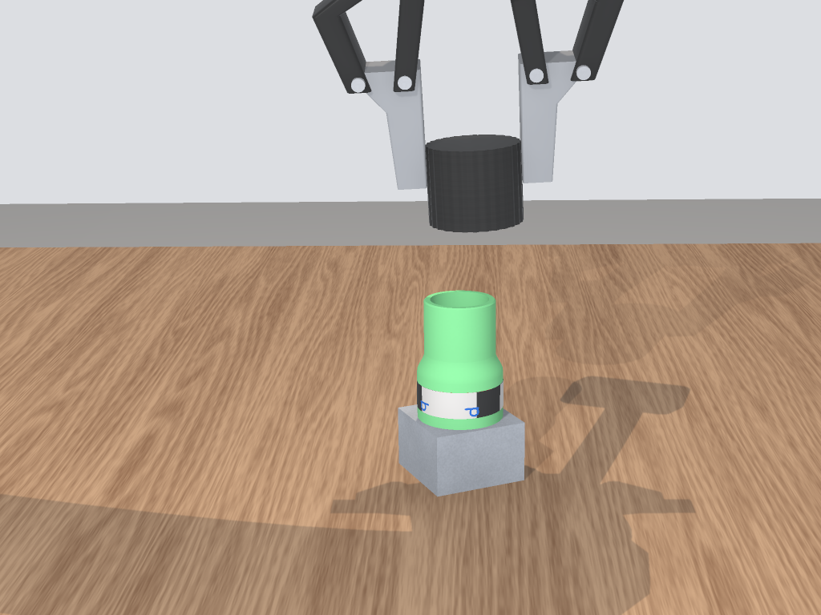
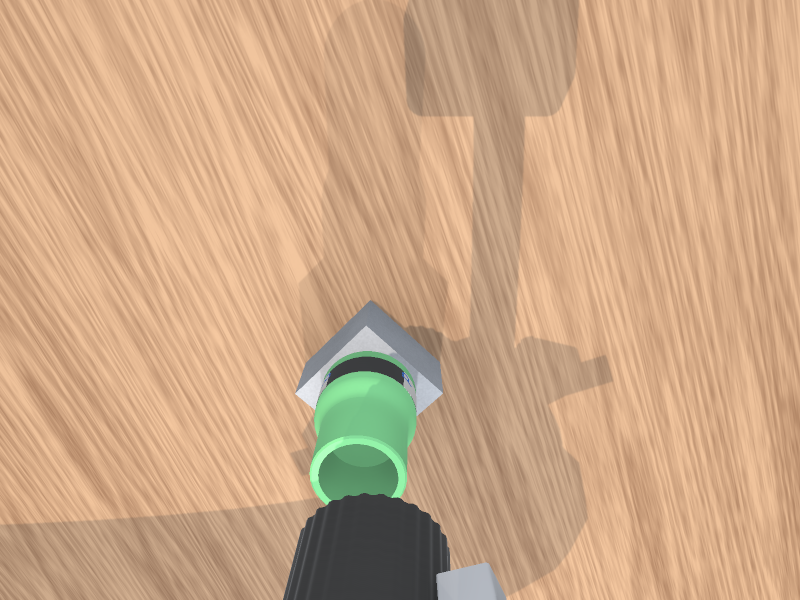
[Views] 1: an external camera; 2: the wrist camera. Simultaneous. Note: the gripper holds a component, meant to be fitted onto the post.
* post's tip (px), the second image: [358, 477]
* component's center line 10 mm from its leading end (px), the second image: [369, 592]
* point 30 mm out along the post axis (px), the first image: [459, 214]
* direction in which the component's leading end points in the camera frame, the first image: [0.06, 0.96, 0.29]
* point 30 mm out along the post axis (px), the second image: [346, 568]
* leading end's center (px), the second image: [373, 552]
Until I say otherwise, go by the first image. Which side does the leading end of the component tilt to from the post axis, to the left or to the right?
right
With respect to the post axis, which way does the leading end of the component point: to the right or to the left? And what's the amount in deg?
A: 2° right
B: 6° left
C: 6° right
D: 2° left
A
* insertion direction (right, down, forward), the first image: [0.01, 0.96, 0.26]
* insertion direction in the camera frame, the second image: [0.02, -0.37, 0.93]
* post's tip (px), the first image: [459, 299]
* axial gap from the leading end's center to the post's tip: 27.5 mm
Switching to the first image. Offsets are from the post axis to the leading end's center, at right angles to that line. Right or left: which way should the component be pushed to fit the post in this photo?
It should be pushed to the left.
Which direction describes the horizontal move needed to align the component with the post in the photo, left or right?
Left
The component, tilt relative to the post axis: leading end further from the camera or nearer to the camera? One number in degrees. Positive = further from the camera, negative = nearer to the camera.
2
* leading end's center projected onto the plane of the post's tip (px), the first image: [476, 299]
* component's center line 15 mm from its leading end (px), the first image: [474, 178]
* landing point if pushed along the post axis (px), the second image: [379, 471]
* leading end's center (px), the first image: [476, 221]
